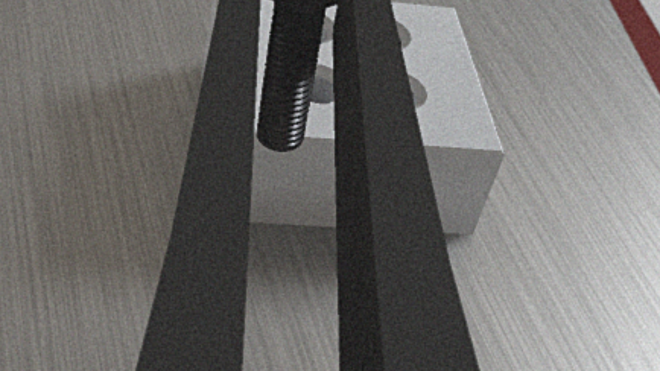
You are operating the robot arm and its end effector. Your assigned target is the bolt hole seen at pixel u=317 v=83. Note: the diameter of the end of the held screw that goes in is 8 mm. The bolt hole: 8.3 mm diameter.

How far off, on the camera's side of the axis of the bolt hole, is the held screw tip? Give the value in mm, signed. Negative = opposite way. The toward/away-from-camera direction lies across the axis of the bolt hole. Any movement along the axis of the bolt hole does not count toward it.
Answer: +29.9

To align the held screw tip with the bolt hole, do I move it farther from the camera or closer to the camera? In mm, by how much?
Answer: Farther, 29.9 mm

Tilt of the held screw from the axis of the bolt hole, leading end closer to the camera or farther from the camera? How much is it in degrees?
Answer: Farther, 1°

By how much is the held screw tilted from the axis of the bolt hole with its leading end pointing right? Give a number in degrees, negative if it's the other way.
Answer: +3

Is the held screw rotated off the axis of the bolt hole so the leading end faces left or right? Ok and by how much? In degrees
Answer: Right, 3°
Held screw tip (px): (279,136)
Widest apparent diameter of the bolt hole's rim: 43 px
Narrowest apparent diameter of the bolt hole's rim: 27 px
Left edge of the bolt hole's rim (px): (296,78)
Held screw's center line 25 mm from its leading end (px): (299,12)
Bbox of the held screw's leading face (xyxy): [256, 120, 303, 152]
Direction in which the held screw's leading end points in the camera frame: [-0.14, 0.82, 0.56]
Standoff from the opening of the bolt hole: 11.7 mm
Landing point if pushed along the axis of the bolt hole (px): (267,187)
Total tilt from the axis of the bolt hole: 3°
